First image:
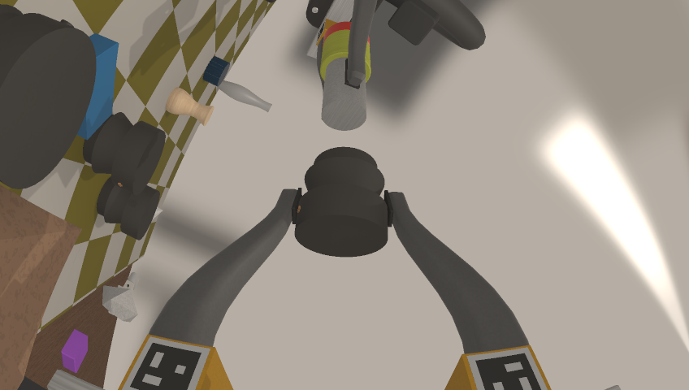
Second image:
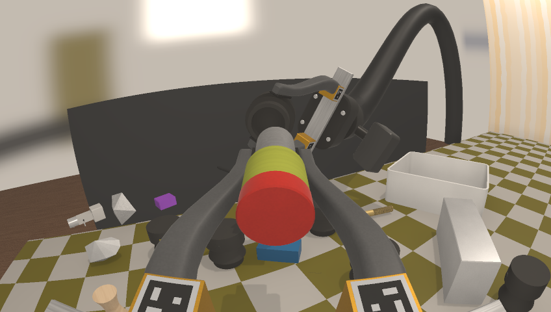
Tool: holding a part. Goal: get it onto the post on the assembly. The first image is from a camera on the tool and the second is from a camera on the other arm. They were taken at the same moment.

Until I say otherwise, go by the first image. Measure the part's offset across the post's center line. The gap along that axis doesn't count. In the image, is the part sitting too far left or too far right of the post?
Right

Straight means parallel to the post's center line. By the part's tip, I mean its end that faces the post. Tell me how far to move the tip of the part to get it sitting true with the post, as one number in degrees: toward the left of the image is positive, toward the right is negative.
2°

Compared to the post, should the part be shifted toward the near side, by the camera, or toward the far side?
Toward the near side, 6 mm.

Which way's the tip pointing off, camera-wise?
Away from the camera.

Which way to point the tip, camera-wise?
Toward the camera.
